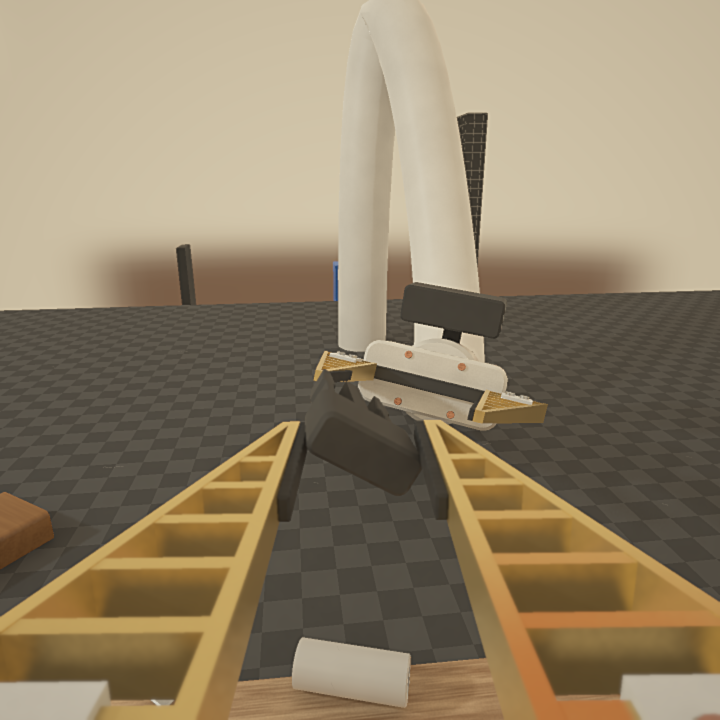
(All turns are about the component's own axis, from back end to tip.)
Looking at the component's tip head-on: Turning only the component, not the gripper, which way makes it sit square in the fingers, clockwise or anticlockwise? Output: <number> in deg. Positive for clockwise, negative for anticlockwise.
32
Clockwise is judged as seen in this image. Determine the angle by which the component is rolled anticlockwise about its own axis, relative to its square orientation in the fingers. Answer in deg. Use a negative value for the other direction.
-32
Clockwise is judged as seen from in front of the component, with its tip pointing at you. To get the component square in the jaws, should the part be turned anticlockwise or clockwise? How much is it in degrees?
clockwise, 32°
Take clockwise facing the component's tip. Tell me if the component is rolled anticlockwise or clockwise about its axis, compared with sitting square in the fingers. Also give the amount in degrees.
anticlockwise, 32°
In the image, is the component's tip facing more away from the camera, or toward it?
away
